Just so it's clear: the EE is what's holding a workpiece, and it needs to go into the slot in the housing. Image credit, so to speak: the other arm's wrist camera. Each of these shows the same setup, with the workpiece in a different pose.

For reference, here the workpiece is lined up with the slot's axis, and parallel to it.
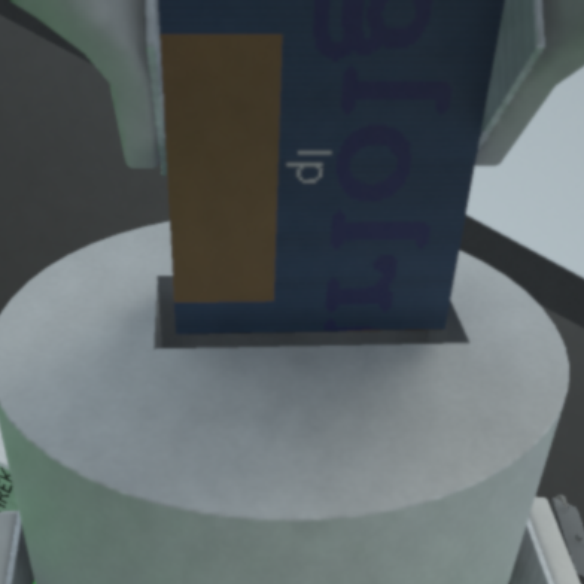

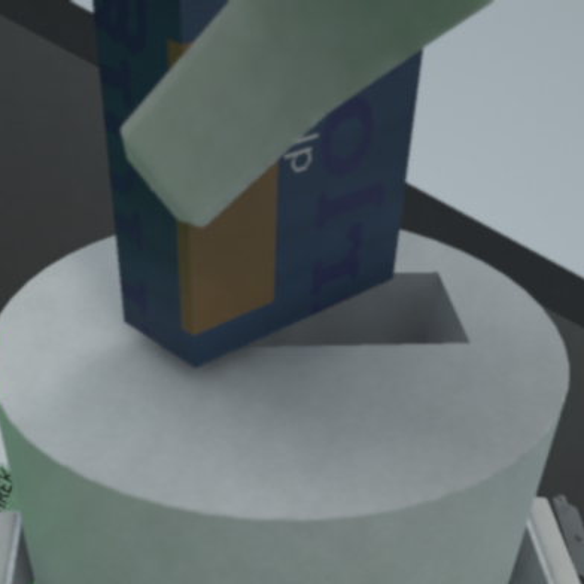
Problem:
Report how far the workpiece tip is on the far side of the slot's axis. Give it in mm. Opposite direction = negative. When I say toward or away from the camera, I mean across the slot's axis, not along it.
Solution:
-2
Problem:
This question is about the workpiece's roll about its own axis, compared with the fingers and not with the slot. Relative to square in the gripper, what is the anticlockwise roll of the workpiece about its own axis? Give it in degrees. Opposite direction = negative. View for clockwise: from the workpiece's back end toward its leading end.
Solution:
-25
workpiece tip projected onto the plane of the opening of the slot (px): (263,315)

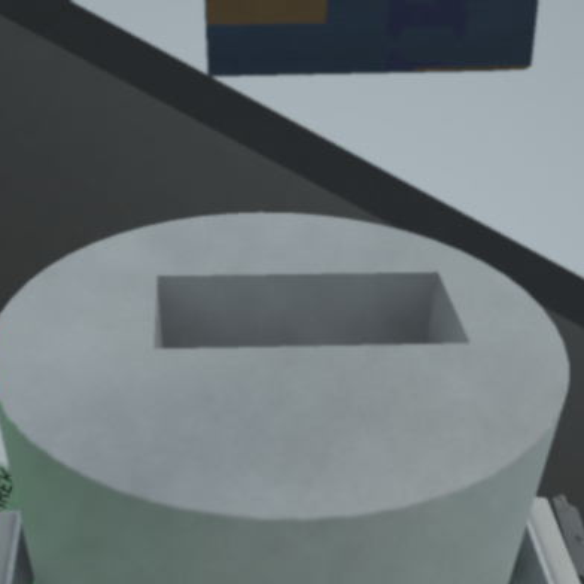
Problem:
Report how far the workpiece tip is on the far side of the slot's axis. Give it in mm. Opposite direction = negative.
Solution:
2
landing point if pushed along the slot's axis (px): (340,300)

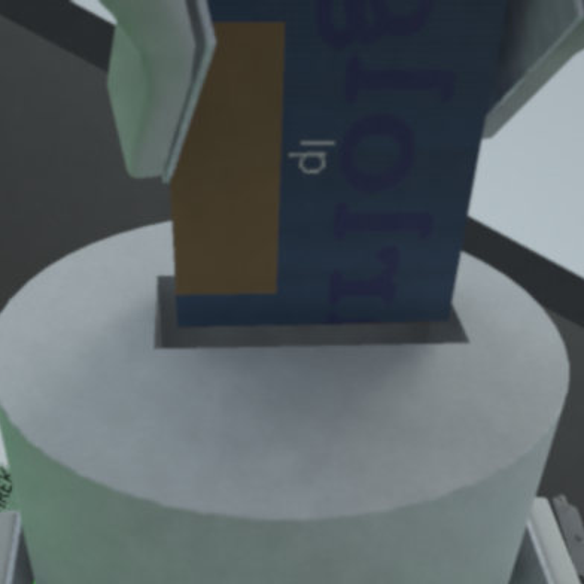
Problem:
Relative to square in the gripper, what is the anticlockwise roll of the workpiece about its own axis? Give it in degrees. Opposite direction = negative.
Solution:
-16
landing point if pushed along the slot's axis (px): (307,307)

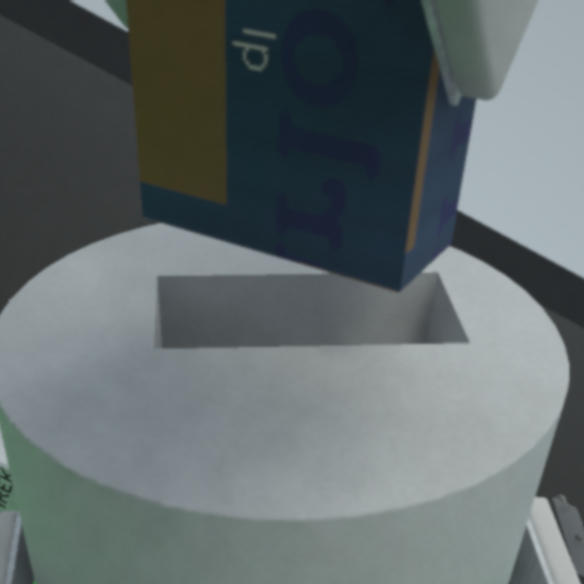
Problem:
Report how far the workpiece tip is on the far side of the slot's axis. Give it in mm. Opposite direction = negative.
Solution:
-5
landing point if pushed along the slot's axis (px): (289,326)

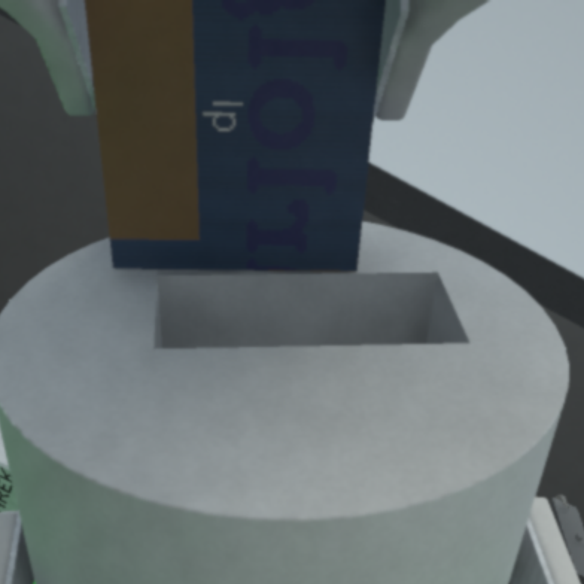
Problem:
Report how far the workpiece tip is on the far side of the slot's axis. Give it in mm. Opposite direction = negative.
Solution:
16
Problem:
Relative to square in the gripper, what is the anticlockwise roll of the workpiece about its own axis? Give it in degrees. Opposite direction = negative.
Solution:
0
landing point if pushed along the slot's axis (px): (235,251)

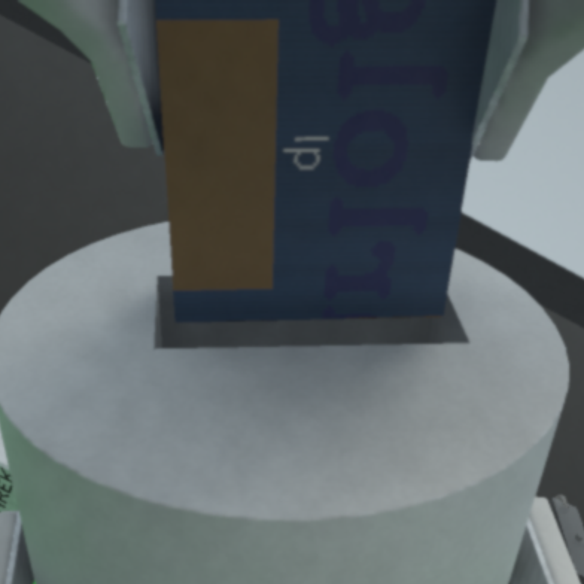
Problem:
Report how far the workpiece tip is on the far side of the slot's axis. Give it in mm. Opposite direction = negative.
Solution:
1
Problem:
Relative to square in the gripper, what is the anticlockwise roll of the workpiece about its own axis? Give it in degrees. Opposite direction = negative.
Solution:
7
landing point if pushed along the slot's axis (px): (304,303)

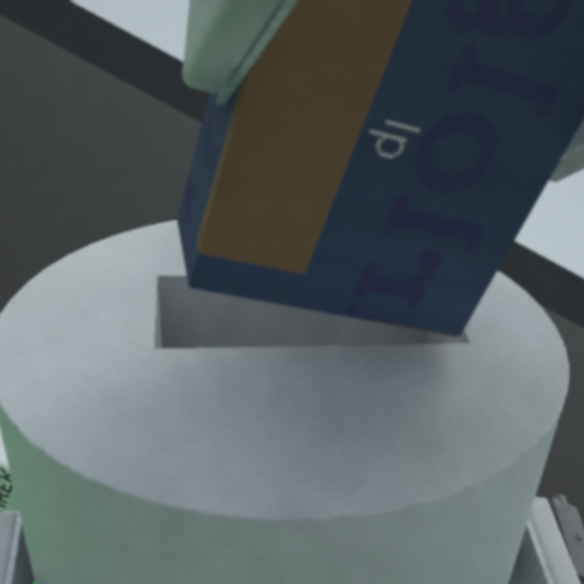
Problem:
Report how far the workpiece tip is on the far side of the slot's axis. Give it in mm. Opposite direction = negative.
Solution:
-7
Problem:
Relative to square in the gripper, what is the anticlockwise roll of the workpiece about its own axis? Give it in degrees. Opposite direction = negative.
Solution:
0
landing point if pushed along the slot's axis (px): (315,335)
